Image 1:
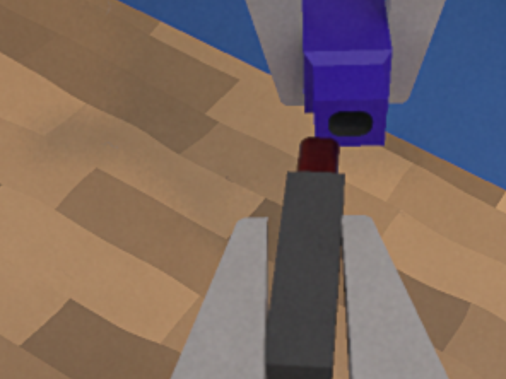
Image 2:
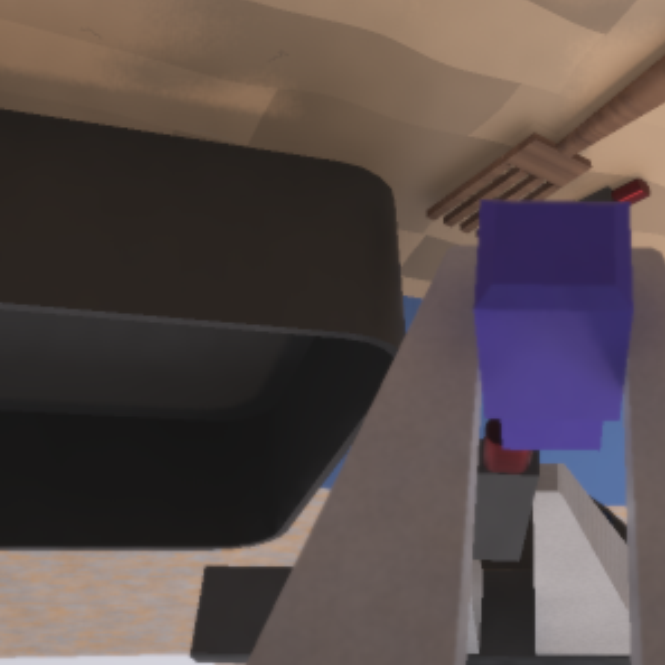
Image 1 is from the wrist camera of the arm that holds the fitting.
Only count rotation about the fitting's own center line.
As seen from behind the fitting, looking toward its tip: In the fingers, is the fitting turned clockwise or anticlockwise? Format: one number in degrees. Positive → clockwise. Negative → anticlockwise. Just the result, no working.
0

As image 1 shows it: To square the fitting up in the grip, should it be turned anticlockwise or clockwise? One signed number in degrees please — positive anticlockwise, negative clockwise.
0

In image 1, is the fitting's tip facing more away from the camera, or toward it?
Away
